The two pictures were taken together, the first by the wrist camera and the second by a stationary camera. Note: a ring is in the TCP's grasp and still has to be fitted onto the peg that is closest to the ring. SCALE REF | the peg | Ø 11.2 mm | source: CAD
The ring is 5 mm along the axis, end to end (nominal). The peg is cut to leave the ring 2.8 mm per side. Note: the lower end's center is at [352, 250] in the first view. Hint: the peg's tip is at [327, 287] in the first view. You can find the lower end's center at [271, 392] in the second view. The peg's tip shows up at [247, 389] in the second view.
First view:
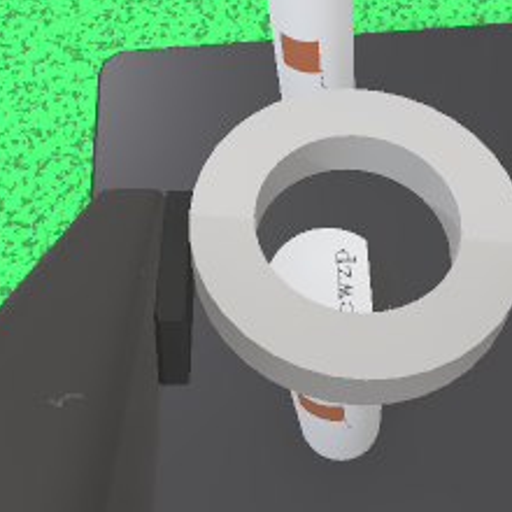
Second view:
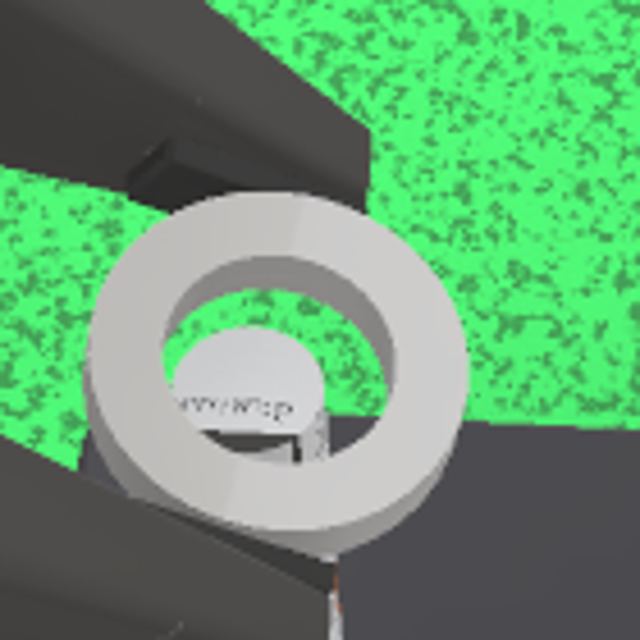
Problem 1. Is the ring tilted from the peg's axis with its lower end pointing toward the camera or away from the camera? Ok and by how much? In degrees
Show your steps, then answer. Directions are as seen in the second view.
If it were straight, the ring would be seen about 35° from end-on
It's seen about 28° from end-on
Its tail end leans 35 - 28 = 7° toward the camera, so its lower end points away from the camera
So: away, 7 degrees
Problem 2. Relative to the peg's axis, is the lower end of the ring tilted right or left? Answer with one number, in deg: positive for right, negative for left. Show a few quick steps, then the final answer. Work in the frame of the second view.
Lower end at [271, 392]
10 mm back along its center line: [287, 326]
If it were straight, that would be at [264, 311]
The difference has a component of 21.5 px right
At about 14.21 px/mm, that's 21.5 / 14.21 = 1.5 mm
Its tail end leans asin(1.5 / 10) = 9° that way, so its lower end points left
So: -9
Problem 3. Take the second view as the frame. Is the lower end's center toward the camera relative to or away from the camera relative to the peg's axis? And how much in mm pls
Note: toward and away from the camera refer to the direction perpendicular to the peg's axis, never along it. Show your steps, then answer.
The second view: lower end at [271, 392], peg at [247, 389]
The first view: lower end at [352, 250], peg at [327, 287]
Let g be the gap along the axis, d the offset away from the second view's camera, and s the offset to the right in the second view
s ≈ 1.7 mm
In the second view it looks -0.3 mm out along the axis: 0.57 g + 0.82 d = -0.3
In the first view it looks 2.4 mm across the axis (right is positive): -0.99 d - 0.13 s = 2.4
Solving: g = 3.3 mm, d = -2.6 mm
So: toward, 2.6 mm
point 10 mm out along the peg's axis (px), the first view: [323, 247]
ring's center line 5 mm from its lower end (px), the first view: [357, 218]
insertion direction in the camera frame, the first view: [0.09, 0.49, 0.87]
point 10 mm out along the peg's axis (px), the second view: [240, 310]
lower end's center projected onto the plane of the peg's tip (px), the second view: [273, 417]
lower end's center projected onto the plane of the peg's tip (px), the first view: [352, 263]
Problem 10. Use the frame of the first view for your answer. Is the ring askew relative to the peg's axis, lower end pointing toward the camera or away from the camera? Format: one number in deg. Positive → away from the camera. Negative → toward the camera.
-10
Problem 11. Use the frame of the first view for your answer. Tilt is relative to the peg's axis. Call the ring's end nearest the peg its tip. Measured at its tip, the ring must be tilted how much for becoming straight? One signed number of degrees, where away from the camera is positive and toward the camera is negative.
+10°
